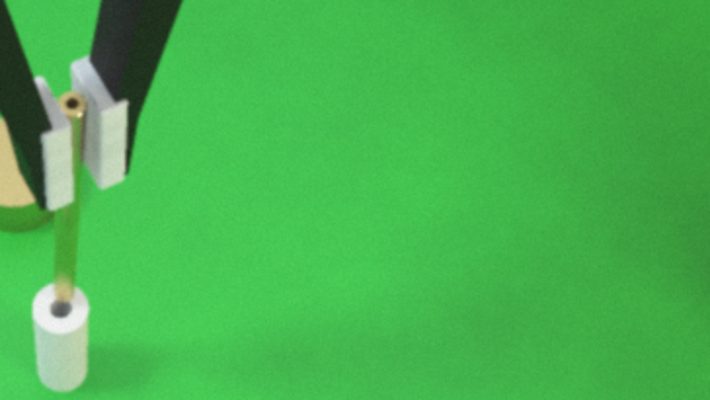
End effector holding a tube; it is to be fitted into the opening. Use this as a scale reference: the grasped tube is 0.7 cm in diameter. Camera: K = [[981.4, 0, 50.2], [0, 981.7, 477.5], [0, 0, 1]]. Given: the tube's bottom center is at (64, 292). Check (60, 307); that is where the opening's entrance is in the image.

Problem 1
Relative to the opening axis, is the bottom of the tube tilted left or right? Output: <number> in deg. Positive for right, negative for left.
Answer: -2

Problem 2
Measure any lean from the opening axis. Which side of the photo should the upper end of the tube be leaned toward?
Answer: The left.

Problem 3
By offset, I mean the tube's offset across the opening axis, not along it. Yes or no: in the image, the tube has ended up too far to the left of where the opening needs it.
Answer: No

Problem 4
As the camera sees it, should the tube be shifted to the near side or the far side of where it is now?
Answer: the near side

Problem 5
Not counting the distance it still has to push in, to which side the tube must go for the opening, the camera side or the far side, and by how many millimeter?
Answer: To the camera side, 3.5 mm.

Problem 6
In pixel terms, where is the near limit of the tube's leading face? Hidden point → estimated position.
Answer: (64, 302)

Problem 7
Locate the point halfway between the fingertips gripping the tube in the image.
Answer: (73, 172)

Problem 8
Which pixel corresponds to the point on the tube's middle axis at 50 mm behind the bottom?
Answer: (67, 207)

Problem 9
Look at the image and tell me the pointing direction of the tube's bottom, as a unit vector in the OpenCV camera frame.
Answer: [-0.01, 0.28, 0.96]

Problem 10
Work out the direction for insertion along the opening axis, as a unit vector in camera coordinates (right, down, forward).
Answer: [0.02, 0.30, 0.96]

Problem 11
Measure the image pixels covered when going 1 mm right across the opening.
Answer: 3.1

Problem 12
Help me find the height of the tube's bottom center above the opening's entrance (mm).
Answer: 3.9 mm

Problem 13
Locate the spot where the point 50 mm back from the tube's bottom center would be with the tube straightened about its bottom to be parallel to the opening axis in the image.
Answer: (62, 205)

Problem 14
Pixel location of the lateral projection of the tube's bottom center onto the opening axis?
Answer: (60, 302)

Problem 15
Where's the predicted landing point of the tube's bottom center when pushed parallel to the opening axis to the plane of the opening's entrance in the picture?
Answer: (64, 298)
